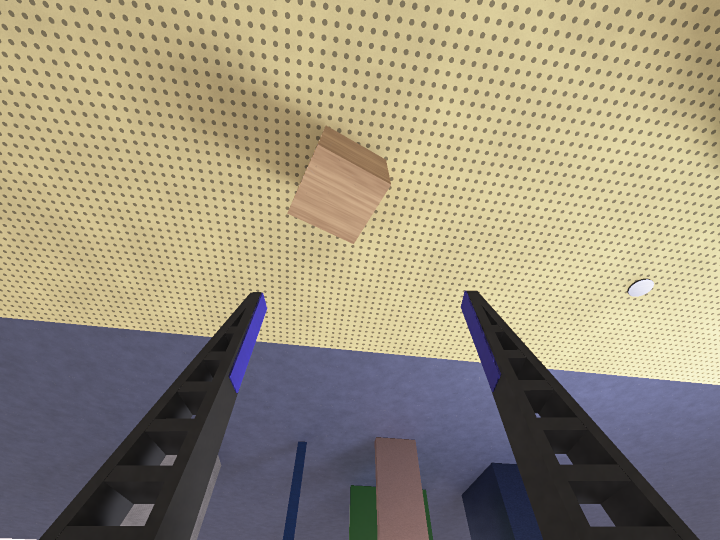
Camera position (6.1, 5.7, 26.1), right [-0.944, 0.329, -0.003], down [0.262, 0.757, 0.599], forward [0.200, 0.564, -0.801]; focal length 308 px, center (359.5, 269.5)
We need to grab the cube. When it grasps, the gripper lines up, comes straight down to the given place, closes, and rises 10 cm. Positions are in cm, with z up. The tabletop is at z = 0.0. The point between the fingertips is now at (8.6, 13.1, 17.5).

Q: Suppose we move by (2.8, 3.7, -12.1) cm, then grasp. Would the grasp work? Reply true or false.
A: false

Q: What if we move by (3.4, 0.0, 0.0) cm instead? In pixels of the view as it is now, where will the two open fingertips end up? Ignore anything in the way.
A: (190, 320) and (376, 319)

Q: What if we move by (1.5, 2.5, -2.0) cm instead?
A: (274, 315) and (426, 314)

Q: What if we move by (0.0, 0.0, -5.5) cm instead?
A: (291, 228) and (434, 226)

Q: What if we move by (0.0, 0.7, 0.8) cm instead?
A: (269, 327) and (470, 326)
